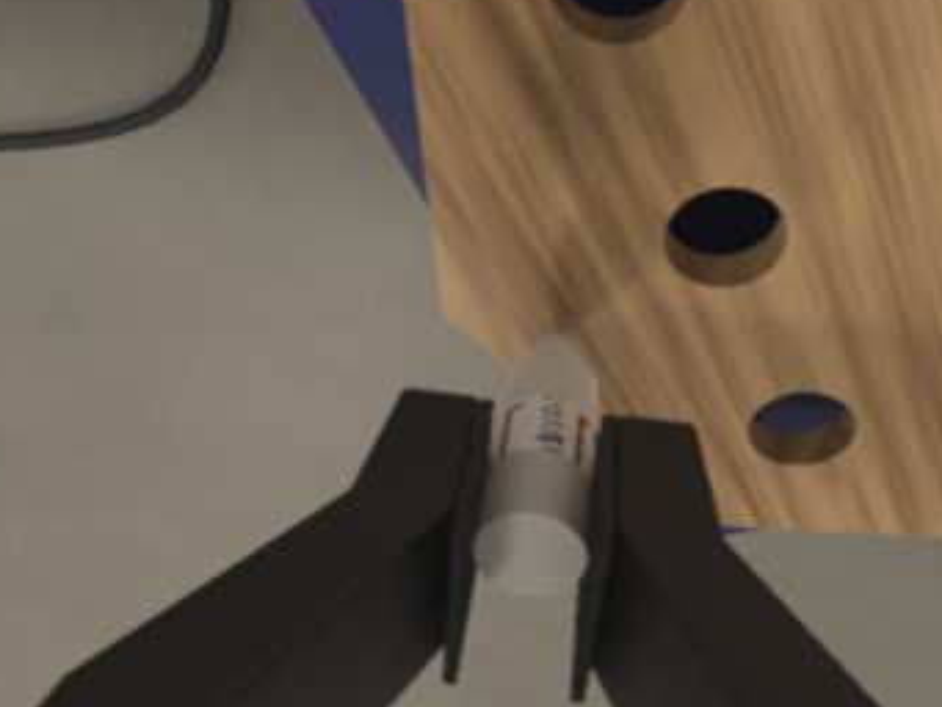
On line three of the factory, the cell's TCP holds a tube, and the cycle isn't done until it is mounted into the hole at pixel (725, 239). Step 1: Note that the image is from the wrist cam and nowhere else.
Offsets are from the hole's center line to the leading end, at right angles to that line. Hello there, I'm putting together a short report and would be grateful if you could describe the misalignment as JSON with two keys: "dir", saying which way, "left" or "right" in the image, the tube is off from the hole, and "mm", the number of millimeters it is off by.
{"dir": "left", "mm": 23.3}
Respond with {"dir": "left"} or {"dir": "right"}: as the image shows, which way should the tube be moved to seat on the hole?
{"dir": "right"}
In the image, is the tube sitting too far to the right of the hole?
No
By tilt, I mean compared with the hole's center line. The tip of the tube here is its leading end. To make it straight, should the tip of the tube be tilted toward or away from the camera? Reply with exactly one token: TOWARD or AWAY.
TOWARD
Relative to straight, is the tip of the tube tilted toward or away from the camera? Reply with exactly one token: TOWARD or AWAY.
AWAY
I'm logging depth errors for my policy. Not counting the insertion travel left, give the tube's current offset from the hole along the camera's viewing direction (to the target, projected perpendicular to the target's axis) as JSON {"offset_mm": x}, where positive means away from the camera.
{"offset_mm": 17.2}
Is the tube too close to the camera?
No.
